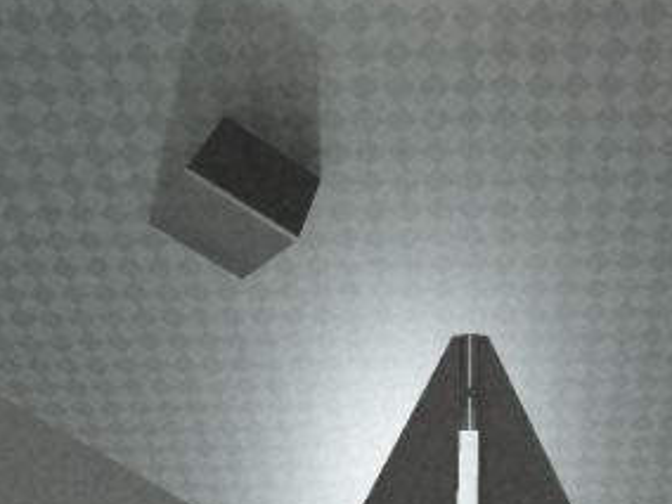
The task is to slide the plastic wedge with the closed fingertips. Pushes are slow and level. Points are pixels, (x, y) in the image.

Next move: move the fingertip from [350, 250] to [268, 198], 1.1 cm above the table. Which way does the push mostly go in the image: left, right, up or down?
left

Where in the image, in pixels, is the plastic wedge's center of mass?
[235, 203]

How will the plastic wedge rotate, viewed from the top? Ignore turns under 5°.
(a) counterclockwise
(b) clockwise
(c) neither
a
